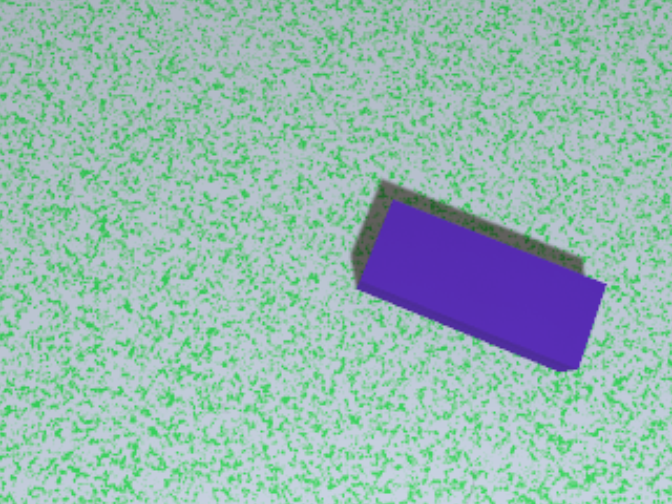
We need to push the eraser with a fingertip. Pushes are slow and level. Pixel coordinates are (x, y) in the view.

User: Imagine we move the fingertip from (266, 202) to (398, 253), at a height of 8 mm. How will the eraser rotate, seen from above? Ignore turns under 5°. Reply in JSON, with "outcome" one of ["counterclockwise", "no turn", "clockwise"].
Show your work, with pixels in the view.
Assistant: In the view, it goes mostly right.
The center of mass is at (477, 286).
The push's line passes through the center of mass.
Pushing right, through the center of mass, slides it with almost no turn.
Answer: {"outcome": "no turn"}
